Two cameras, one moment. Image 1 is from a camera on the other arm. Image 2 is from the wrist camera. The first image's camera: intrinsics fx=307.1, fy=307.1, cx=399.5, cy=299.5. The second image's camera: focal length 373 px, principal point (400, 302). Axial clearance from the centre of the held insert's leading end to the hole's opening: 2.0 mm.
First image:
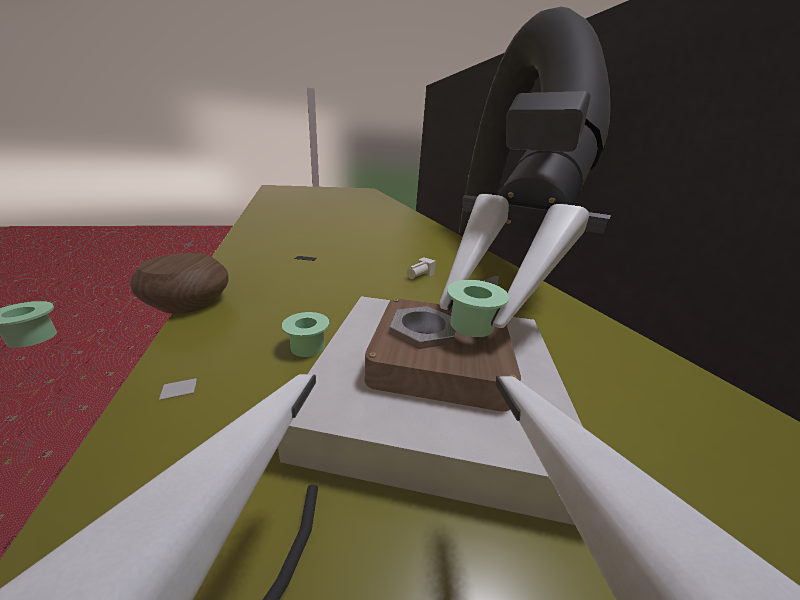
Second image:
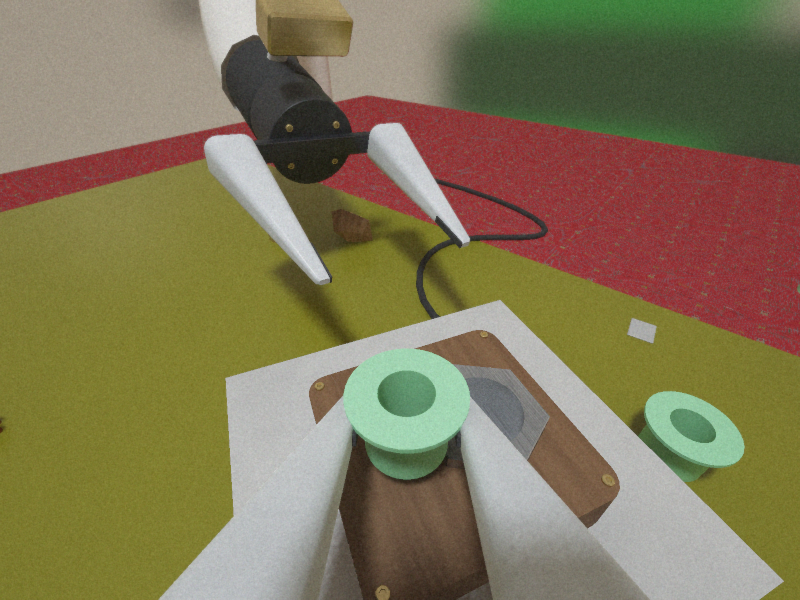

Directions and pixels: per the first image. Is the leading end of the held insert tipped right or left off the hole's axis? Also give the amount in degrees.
0.6 deg right
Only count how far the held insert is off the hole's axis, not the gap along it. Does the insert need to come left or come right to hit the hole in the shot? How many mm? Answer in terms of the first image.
Left, 34 mm
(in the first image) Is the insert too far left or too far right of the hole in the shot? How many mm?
Right, 34 mm
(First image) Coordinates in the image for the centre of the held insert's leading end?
(471, 325)
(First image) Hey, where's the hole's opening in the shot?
(423, 321)
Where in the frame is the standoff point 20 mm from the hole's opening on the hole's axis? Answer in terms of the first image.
(426, 297)
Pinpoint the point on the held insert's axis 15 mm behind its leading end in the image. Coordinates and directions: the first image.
(475, 306)
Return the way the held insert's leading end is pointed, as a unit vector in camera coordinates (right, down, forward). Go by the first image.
[-0.05, 0.89, 0.46]
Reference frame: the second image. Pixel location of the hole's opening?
(482, 408)
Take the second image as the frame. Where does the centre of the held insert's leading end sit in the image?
(406, 439)
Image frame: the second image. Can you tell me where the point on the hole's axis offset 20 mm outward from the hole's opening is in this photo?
(489, 376)
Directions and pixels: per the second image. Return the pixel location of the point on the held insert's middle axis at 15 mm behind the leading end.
(406, 414)
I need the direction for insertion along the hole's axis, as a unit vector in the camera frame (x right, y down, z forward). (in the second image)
[0.01, 0.78, 0.62]
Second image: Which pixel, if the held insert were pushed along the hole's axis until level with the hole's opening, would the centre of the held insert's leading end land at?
(406, 442)
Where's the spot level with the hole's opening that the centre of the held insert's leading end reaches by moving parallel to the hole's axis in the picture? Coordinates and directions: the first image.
(471, 327)
